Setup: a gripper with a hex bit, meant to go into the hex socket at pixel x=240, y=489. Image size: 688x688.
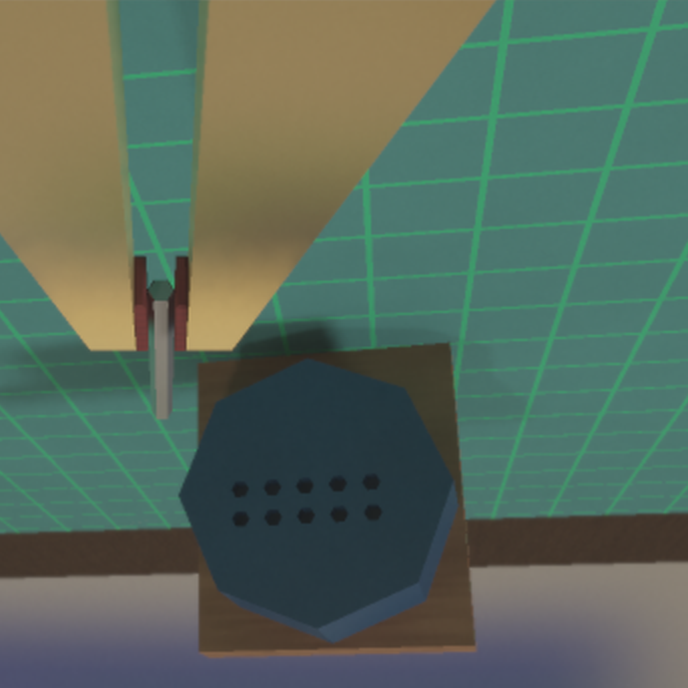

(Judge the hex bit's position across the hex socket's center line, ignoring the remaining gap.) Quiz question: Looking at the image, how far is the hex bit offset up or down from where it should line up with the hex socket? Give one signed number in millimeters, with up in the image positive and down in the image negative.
-2.7 mm

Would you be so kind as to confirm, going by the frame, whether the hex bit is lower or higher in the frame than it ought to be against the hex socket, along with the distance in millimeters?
Lower, 2.7 mm

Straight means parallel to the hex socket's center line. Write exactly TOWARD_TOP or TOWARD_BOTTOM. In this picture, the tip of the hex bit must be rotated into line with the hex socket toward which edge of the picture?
TOWARD_BOTTOM

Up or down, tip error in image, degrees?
Up 3.5°

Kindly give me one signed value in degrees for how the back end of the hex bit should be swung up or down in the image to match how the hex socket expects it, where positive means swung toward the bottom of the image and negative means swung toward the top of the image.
-3.5°

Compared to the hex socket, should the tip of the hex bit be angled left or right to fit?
Right.
